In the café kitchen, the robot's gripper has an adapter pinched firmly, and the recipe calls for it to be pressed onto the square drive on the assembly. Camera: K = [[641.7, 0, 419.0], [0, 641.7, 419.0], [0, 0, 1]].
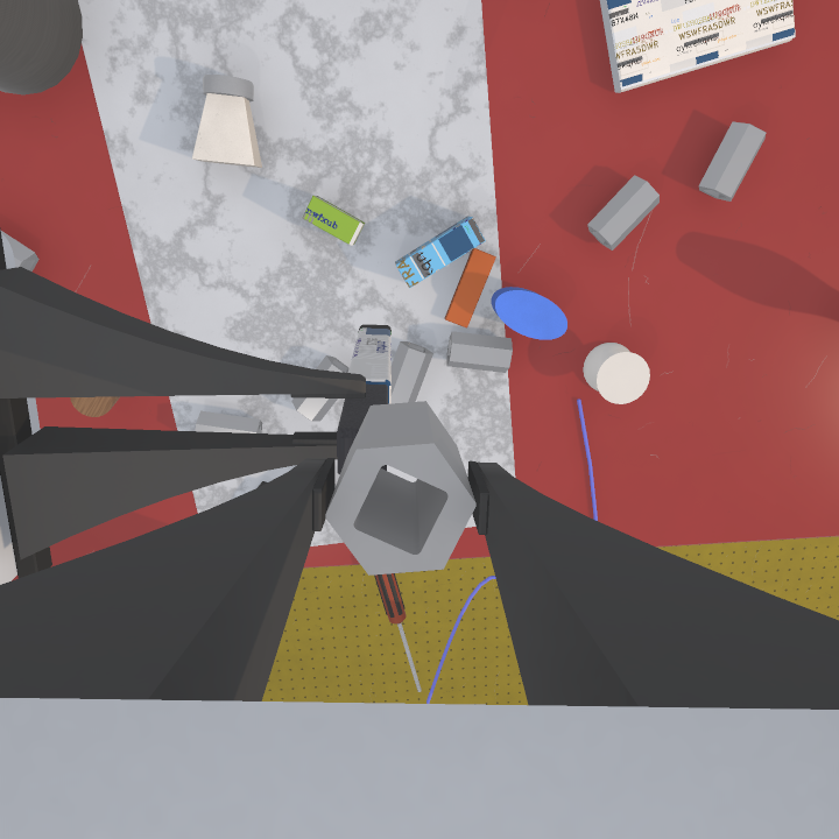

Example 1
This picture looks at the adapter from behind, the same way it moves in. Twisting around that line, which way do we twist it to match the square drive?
Counterclockwise.
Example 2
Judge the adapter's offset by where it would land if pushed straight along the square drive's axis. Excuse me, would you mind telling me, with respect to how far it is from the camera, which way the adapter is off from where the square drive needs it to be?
Too near the camera
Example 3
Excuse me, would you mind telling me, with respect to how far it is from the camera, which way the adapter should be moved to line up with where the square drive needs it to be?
Farther from the camera
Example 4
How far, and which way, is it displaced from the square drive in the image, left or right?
10.0 mm right
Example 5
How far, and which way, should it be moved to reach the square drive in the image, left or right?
10.0 mm left
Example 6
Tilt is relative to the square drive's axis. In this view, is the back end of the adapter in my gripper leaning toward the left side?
Yes
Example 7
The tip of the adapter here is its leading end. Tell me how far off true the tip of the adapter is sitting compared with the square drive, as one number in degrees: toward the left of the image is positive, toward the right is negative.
-2°
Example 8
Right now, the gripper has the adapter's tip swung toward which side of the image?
Right
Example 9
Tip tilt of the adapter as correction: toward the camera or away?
As correction, the tip should be tilted 7° toward the camera.
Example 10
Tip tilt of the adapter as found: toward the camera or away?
As found, the tip is tilted 7° away from the camera.
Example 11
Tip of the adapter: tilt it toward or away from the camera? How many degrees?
Toward, 7°
